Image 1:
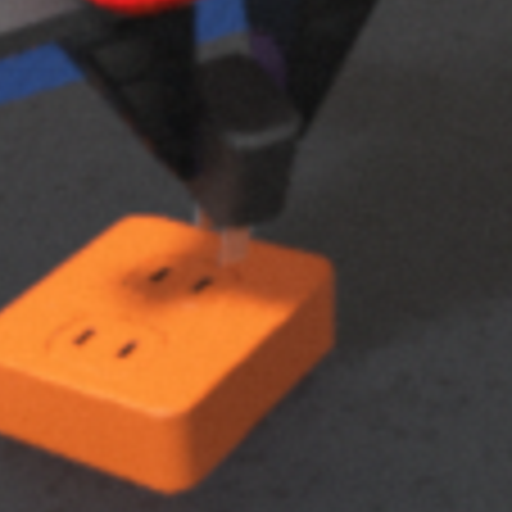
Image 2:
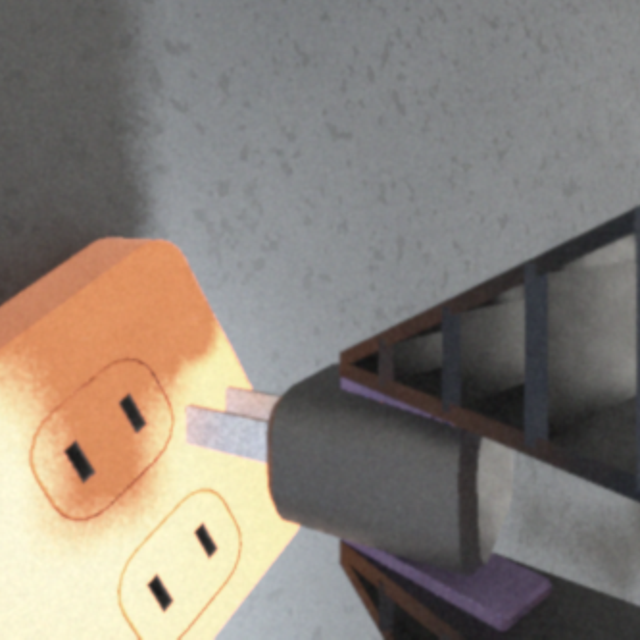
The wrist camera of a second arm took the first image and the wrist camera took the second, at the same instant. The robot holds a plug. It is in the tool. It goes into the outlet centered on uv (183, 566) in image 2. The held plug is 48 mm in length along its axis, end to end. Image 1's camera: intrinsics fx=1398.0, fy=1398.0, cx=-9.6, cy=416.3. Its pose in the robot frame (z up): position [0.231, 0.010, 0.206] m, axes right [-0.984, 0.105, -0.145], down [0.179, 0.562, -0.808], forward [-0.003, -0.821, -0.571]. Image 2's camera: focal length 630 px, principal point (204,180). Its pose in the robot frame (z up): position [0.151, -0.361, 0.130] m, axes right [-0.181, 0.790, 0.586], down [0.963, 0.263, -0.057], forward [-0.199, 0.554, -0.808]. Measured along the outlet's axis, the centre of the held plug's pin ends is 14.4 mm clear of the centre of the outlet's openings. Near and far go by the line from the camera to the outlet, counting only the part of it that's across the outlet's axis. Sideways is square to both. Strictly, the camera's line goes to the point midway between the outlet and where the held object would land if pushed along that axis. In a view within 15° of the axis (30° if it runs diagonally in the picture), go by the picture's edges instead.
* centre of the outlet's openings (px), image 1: (105,343)
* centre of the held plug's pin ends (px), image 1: (219,243)
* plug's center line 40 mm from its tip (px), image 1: (237,119)
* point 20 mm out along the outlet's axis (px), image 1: (97,271)
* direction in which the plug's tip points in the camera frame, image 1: [0.03, 0.59, 0.81]
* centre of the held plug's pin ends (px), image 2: (207,412)
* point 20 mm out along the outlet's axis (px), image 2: (249,617)
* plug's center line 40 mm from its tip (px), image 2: (440,462)
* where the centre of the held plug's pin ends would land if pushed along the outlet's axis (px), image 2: (163,395)
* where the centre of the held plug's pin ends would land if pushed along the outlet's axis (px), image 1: (222,294)
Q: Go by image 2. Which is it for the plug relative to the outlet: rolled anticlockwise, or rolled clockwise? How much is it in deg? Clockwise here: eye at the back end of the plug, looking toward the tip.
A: clockwise, 29.7 deg
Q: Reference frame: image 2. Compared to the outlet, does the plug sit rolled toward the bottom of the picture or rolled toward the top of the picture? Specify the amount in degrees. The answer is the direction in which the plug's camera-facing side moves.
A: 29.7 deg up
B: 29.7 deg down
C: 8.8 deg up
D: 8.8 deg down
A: A
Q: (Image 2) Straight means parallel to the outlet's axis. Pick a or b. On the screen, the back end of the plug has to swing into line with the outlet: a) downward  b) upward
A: a
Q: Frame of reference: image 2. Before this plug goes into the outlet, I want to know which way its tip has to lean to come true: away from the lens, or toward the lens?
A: Away from the lens
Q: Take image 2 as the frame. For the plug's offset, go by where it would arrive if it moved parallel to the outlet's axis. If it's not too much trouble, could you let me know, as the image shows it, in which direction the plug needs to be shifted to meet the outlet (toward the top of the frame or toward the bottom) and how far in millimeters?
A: Toward the bottom of the frame, 24.6 mm
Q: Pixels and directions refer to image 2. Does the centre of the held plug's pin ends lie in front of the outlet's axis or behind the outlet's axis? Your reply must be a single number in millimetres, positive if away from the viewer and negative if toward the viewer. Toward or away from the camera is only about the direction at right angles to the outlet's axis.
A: -23.5
